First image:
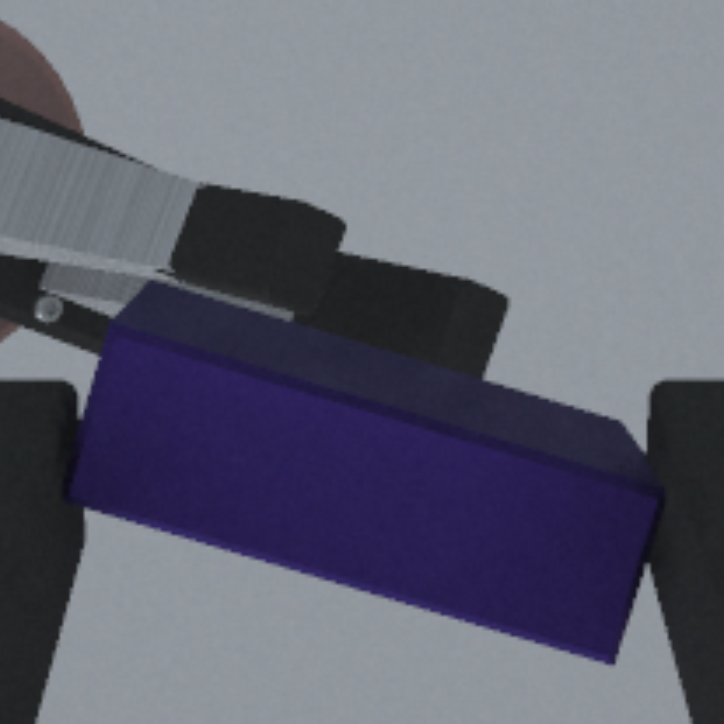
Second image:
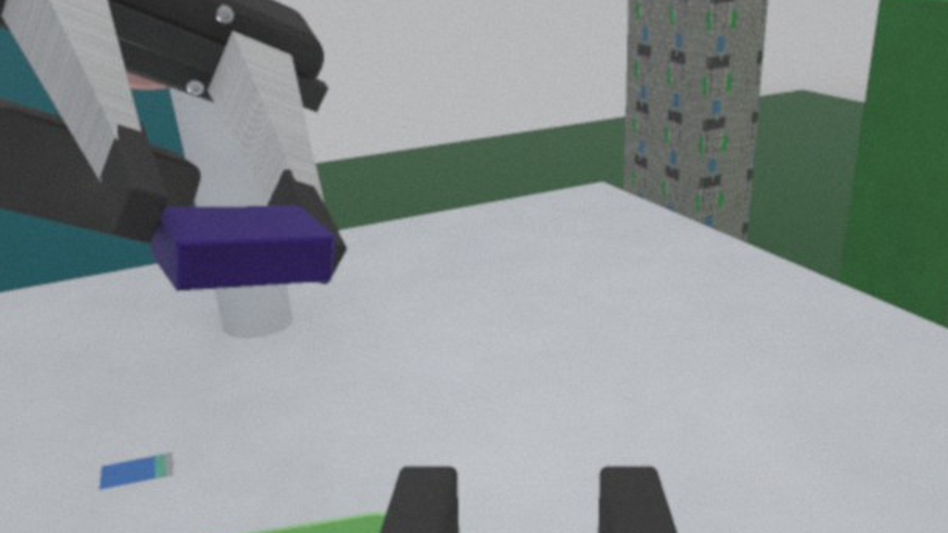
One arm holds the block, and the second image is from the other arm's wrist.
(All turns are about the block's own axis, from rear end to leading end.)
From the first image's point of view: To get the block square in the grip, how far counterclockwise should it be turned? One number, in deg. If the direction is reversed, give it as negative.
17
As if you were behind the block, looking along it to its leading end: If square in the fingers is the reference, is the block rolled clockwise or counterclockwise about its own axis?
Clockwise
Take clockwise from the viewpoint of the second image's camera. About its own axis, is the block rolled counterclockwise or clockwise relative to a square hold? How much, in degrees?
Counterclockwise, 17°
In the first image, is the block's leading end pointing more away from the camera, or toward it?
Away
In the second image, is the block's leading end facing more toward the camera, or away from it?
Toward
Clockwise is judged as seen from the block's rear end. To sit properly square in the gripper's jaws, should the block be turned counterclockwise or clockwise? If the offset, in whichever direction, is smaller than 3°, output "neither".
Counterclockwise
